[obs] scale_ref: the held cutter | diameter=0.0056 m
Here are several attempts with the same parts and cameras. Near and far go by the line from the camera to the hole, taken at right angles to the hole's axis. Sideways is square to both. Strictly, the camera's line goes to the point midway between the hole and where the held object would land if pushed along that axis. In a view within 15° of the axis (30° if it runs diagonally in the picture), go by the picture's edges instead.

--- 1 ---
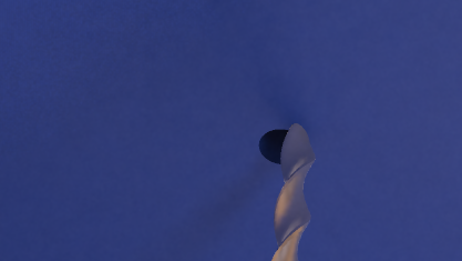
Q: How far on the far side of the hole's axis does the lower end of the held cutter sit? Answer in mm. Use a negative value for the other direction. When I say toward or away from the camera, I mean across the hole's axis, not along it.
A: -3
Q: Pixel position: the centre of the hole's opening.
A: (282,147)
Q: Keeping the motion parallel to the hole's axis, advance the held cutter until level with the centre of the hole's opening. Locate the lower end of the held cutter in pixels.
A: (300,135)

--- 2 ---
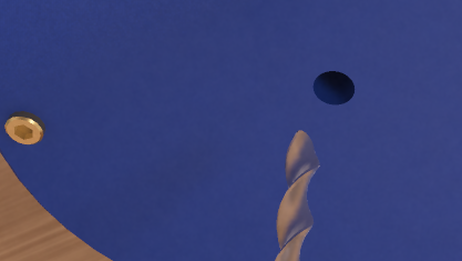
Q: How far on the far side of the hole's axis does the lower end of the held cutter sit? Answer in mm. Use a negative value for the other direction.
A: -3
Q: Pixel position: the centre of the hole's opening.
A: (334,88)
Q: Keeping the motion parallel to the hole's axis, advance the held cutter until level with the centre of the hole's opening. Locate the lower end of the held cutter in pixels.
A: (313,70)

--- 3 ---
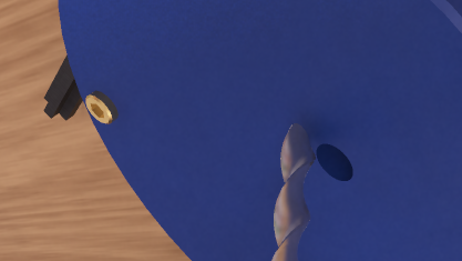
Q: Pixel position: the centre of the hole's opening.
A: (334,162)
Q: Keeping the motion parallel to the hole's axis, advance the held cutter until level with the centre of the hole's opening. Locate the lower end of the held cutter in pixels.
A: (305,131)

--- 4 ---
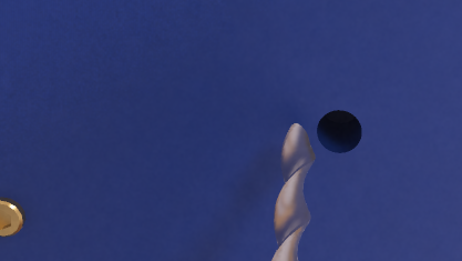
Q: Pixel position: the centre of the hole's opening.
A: (339,131)
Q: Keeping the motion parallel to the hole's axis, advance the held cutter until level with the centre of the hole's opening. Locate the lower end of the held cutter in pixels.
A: (301,128)

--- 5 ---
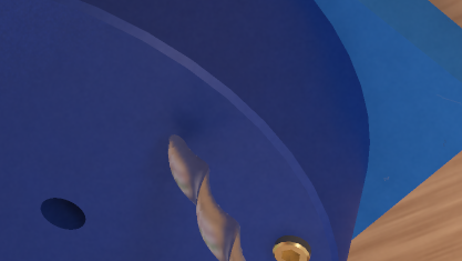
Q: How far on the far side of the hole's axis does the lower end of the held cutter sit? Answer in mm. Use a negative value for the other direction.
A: -29
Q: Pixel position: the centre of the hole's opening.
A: (63,214)
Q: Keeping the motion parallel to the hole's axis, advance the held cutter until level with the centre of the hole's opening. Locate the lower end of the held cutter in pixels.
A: (183,135)

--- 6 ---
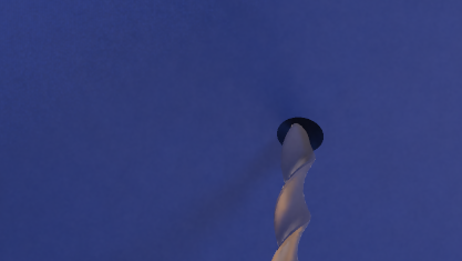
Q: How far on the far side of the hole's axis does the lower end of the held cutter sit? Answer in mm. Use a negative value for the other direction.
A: 0
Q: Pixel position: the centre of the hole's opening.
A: (300,135)
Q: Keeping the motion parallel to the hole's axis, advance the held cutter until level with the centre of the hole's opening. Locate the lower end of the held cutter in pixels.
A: (300,135)

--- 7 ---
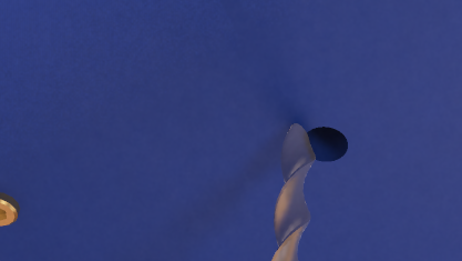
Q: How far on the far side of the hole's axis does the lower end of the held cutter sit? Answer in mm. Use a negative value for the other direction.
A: -2
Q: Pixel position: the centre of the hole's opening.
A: (325,144)
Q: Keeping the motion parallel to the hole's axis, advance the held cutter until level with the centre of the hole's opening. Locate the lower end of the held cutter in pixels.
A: (300,132)

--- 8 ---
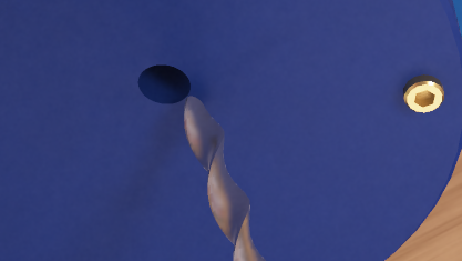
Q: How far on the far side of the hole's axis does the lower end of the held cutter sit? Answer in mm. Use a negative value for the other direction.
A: 2
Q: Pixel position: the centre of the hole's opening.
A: (164,84)
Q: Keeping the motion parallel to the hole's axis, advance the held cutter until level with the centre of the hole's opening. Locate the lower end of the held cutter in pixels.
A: (196,99)
